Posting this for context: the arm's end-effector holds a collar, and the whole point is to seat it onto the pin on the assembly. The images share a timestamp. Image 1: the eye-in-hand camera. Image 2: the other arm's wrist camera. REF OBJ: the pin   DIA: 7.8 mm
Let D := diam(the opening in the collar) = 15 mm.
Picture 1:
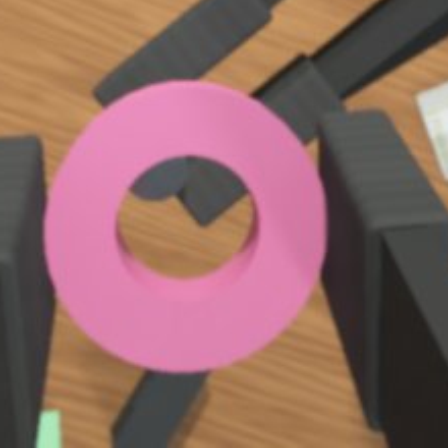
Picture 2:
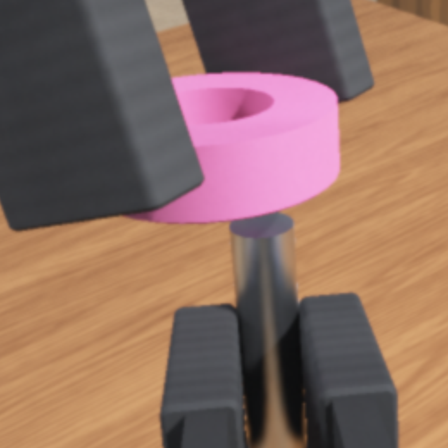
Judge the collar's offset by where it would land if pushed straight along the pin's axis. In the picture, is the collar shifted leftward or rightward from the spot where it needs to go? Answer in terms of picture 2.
It's shifted leftward.
